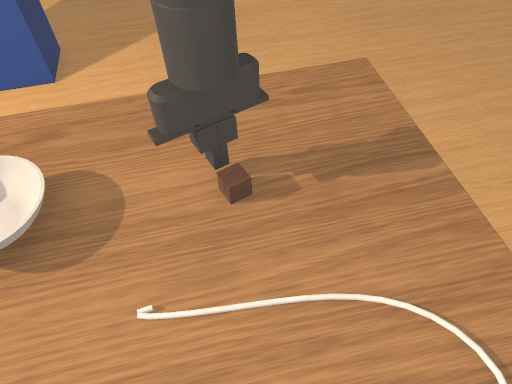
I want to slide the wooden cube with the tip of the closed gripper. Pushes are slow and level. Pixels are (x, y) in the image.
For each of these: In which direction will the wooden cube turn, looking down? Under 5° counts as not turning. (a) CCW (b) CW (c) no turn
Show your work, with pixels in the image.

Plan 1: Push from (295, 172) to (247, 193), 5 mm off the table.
Center of mass: (234, 183)
Looking along the push, its line passes 11 mm left of the center of mass.
Pushing on the left turns it clockwise.
Answer: b
